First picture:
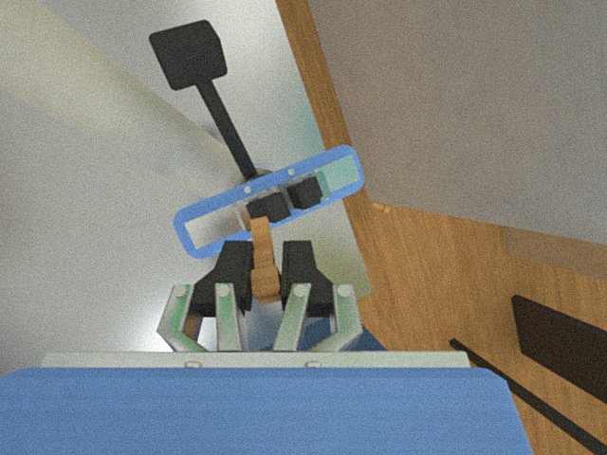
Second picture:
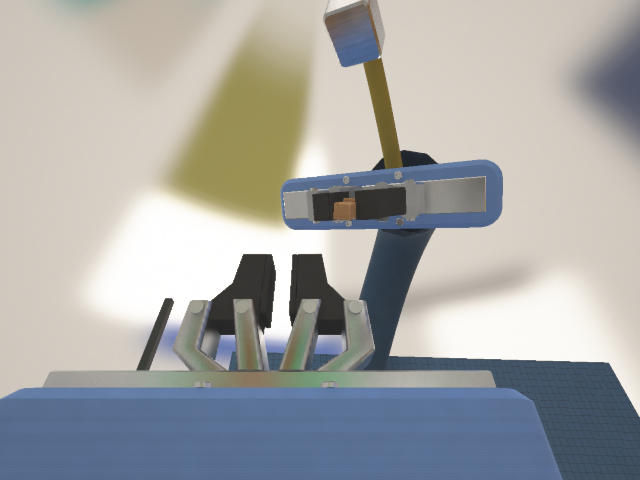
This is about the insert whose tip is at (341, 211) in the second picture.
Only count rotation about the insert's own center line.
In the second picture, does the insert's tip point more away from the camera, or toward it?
Toward
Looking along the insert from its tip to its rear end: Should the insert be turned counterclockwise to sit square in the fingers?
Yes
